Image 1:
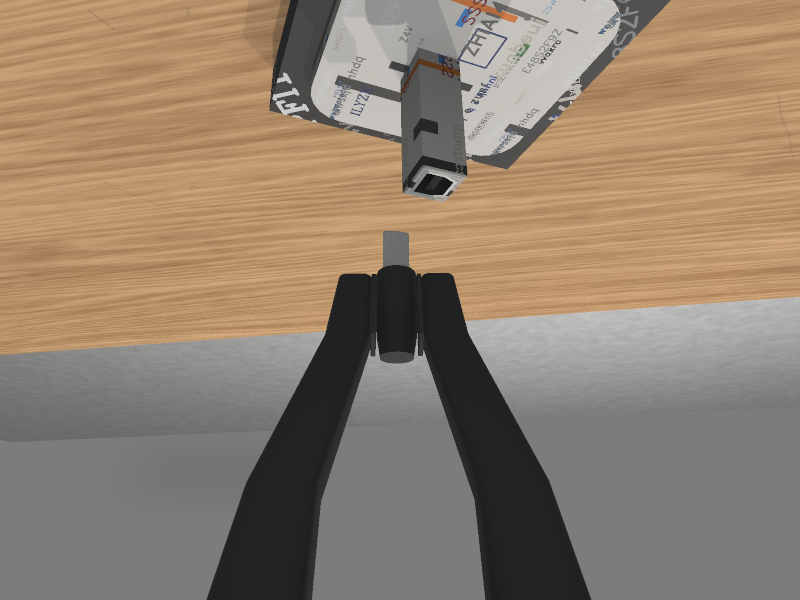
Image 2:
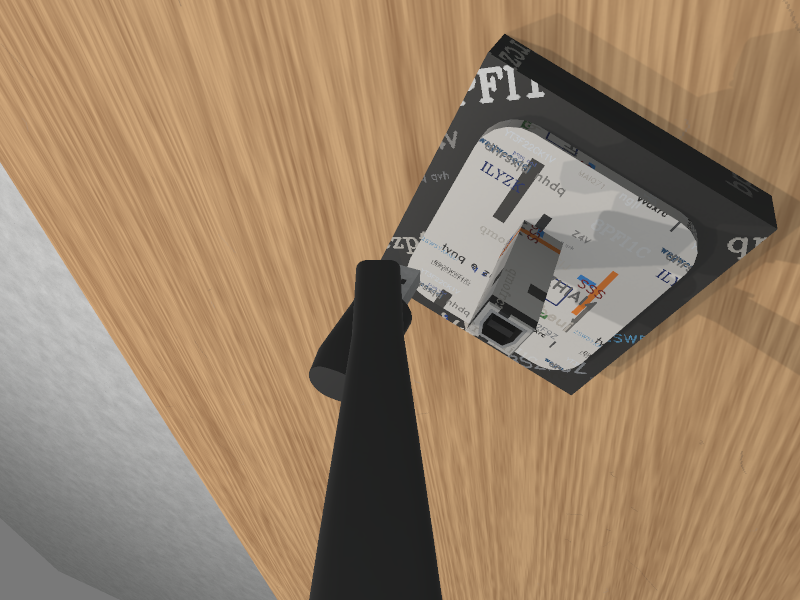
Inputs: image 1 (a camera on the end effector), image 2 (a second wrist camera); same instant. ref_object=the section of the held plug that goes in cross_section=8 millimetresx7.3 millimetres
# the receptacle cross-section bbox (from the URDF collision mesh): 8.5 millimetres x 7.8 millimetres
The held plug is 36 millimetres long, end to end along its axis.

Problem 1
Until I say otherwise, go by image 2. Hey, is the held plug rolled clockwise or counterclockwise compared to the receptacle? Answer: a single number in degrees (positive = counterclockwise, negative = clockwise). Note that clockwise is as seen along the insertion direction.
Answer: 21.8
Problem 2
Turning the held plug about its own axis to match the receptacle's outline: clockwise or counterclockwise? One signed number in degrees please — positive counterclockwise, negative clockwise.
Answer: -21.8
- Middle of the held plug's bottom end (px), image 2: [404, 277]
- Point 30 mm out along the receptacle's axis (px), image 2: [462, 426]
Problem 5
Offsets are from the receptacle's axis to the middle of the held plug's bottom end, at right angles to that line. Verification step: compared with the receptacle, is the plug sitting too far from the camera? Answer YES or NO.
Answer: NO
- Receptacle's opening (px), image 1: [434, 185]
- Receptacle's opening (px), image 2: [499, 330]
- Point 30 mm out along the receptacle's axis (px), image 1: [439, 295]
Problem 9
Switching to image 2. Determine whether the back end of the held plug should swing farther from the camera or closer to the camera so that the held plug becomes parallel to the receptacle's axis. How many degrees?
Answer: 0.2 deg farther
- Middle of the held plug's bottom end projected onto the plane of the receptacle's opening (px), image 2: [406, 274]
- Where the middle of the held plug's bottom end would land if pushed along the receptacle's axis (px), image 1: [396, 233]
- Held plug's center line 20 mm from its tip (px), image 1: [396, 300]
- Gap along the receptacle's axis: 1.3 mm
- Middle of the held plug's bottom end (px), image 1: [396, 237]
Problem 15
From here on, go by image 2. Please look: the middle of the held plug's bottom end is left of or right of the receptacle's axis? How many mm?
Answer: 26.2 mm left
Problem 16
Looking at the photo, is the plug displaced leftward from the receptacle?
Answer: Yes
